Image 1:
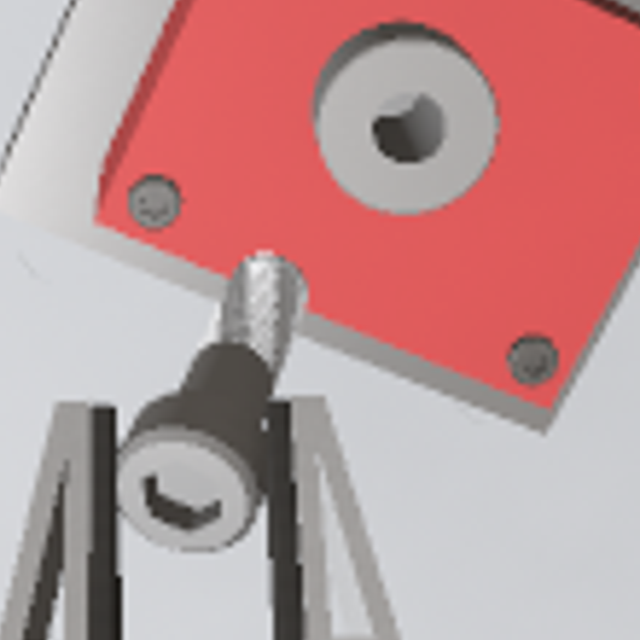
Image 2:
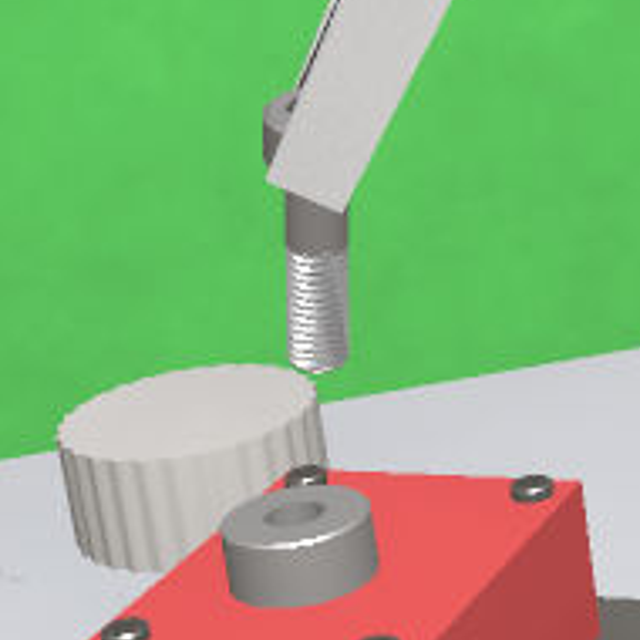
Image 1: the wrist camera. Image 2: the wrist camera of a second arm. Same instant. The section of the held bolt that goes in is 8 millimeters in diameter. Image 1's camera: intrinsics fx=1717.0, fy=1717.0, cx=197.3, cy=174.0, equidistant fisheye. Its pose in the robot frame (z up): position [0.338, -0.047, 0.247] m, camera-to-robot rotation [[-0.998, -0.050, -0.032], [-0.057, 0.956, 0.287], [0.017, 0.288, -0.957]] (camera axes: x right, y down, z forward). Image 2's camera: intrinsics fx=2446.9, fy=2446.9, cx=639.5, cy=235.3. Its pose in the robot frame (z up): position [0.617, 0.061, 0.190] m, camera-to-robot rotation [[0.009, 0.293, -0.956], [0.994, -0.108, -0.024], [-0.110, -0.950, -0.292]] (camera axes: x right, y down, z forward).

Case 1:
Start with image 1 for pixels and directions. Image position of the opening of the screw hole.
(409, 128)

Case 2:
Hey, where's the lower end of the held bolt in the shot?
(270, 287)

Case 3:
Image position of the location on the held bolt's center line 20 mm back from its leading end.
(225, 394)

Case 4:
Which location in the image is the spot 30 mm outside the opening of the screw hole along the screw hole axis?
(451, 210)

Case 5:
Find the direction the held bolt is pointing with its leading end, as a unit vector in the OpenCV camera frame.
[0.23, -0.42, 0.88]

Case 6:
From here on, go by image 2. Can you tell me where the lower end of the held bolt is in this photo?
(318, 357)

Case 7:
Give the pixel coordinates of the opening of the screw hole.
(294, 513)

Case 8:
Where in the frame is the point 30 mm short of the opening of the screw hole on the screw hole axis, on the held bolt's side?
(260, 307)

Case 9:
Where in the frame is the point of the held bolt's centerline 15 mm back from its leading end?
(316, 256)

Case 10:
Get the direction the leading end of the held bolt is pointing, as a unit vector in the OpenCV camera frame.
[-0.05, 0.86, 0.51]

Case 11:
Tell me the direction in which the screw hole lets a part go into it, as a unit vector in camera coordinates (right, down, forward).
[0.11, 0.95, 0.29]

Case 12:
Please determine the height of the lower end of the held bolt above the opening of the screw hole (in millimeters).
28

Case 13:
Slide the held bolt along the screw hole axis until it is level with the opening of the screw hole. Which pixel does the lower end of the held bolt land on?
(350, 557)

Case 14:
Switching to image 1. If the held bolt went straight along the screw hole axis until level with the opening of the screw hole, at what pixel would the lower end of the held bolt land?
(256, 201)

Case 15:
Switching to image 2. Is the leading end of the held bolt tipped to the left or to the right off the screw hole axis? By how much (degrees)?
7° left

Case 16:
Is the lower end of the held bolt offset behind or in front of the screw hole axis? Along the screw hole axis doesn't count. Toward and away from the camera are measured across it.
In front

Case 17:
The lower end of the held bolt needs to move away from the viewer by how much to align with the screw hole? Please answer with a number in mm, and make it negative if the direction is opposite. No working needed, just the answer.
18

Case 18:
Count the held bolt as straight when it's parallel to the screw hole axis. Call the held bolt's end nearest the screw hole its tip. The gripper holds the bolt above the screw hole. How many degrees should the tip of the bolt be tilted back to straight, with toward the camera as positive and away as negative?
+15°

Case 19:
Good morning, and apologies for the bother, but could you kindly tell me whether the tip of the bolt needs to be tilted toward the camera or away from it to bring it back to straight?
Toward

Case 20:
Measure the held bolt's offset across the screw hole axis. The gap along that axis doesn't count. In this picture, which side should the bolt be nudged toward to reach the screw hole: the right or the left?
It should be nudged toward the left.

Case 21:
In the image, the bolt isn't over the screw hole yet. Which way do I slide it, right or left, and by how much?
Left, 6 mm
